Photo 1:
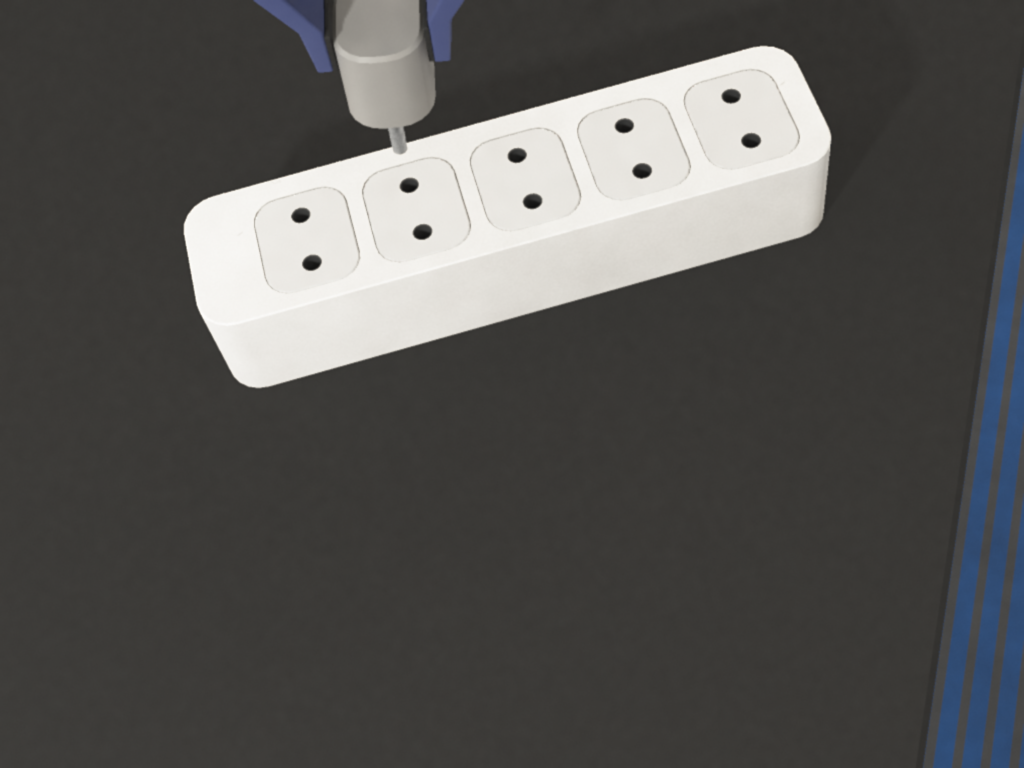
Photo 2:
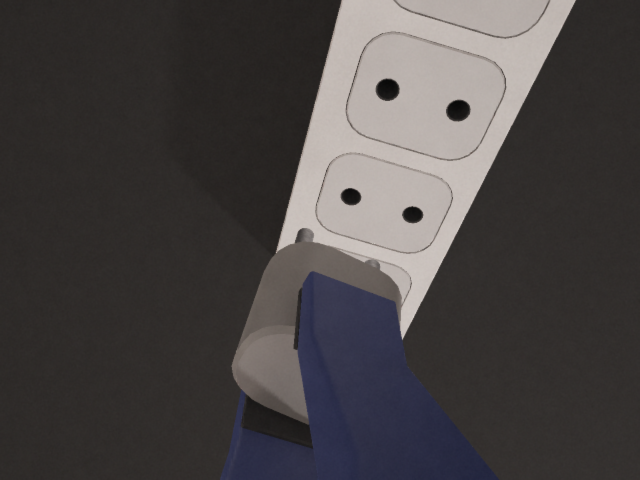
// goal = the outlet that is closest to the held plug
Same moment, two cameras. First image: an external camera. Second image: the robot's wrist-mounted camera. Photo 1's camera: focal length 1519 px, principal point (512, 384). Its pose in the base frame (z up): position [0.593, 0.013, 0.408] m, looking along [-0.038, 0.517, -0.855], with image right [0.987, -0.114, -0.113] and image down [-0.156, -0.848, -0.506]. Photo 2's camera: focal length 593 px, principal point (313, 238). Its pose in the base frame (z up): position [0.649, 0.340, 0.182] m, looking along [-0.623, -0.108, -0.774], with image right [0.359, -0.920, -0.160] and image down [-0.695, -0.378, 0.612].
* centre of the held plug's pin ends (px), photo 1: (399, 125)
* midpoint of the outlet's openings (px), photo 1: (415, 208)
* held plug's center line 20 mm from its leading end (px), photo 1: (390, 79)
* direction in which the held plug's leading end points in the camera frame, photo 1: [0.07, 0.52, 0.85]
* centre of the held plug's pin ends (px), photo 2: (339, 249)
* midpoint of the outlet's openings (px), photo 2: (381, 205)
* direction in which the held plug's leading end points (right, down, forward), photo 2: [0.15, -0.58, 0.80]
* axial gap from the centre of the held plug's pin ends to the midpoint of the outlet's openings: 27 mm
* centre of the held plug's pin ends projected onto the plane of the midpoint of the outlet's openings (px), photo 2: (351, 190)
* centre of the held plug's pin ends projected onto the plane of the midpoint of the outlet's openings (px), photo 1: (415, 182)
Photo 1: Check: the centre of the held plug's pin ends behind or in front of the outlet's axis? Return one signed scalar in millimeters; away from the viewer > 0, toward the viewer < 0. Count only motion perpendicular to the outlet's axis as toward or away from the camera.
10
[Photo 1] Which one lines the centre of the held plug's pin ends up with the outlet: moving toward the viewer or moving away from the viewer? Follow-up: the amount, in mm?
10 mm toward
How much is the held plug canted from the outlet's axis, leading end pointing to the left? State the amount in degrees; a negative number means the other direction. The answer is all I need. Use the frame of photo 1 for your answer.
2.5
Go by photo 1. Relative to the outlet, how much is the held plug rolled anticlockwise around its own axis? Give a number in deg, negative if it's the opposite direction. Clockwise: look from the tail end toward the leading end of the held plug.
-11.2
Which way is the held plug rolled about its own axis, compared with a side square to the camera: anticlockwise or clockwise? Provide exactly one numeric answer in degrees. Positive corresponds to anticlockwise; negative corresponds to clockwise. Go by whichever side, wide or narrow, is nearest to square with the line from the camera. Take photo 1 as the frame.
-7.7
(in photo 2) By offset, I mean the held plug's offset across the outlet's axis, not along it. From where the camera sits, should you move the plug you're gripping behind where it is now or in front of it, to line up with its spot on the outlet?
Behind
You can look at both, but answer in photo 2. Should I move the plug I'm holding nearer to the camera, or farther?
I should move it farther.
